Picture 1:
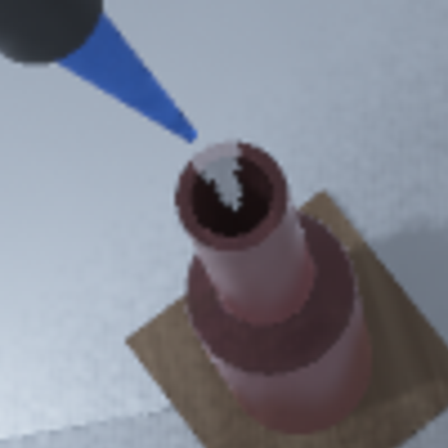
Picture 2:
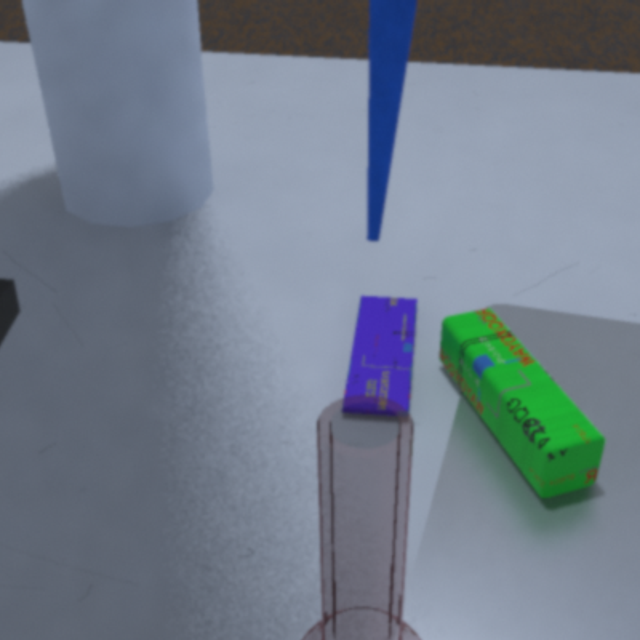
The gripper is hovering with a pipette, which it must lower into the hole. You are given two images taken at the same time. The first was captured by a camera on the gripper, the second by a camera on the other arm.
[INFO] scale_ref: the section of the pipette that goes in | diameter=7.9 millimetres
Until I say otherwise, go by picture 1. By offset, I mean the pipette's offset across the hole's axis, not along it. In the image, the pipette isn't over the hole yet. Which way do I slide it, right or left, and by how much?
Right, 1.7 mm
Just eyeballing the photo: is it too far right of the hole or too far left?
It's too far left.
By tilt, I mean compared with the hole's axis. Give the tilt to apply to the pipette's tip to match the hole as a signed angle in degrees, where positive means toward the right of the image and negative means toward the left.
-10°
